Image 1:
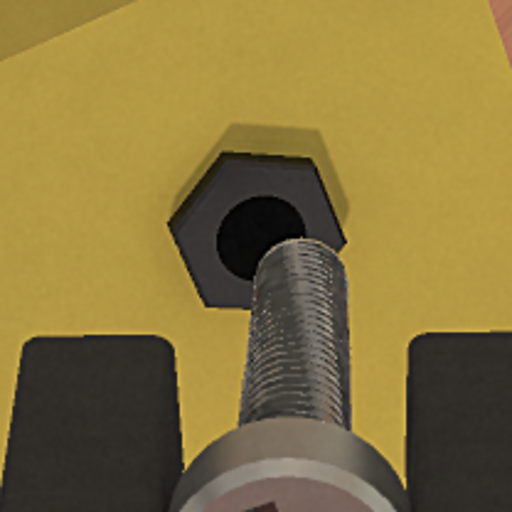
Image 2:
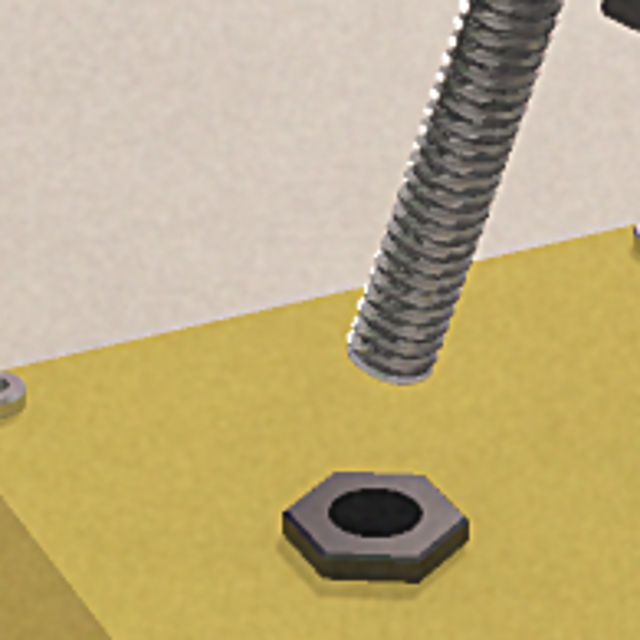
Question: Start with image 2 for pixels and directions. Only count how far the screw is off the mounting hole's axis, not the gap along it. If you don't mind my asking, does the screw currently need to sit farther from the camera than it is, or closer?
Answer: farther
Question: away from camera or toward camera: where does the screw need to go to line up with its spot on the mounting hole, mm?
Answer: away from camera, 2.9 mm
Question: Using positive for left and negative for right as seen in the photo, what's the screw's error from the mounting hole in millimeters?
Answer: -0.9 mm
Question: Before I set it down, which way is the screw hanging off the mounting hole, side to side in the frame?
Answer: Right
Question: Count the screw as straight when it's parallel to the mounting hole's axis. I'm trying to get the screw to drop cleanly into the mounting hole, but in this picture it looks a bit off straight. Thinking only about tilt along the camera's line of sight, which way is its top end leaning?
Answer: Toward the camera
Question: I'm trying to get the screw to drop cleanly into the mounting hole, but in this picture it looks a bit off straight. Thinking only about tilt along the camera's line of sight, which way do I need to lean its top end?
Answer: Away from the camera
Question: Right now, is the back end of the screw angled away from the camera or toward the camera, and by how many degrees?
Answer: Toward the camera, 3 degrees
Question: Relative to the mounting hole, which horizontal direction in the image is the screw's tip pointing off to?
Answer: Left
